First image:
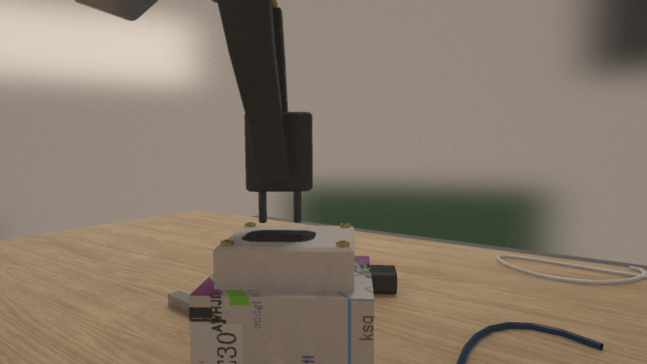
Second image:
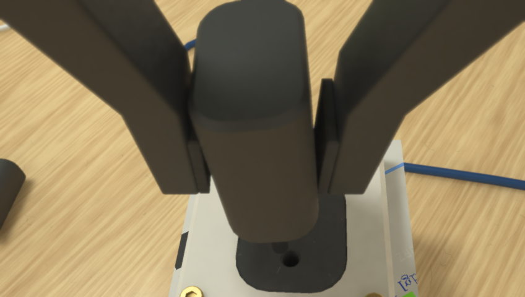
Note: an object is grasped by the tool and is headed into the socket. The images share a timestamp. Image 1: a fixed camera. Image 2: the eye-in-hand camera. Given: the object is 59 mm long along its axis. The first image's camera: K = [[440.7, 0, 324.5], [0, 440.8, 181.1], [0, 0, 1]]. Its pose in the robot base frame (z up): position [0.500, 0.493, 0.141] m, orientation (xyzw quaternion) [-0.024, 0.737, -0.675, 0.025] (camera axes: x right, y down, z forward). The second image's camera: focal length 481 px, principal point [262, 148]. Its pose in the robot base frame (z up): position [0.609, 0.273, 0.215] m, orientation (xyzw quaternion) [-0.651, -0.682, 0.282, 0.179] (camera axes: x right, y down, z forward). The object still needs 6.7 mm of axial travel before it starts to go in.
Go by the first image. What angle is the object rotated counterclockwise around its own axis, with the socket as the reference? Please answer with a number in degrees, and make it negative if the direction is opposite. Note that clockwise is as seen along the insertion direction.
5.4
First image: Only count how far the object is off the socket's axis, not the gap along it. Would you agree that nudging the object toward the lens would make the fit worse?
No
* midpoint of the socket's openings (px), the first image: [279, 235]
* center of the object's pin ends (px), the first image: [280, 222]
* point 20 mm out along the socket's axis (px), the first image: [279, 198]
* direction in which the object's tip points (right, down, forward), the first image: [0.00, 1.00, 0.09]
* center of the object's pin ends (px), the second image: [279, 216]
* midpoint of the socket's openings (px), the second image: [292, 227]
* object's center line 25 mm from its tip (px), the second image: [269, 163]
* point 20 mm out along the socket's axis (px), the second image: [286, 189]
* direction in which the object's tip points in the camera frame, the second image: [0.12, 0.62, 0.78]
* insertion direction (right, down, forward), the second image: [0.12, 0.62, 0.78]
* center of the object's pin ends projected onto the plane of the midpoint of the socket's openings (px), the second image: [281, 227]
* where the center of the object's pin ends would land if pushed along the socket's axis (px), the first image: [280, 234]
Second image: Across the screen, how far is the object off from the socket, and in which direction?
3 mm to the left
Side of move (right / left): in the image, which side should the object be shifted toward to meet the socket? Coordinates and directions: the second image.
Right
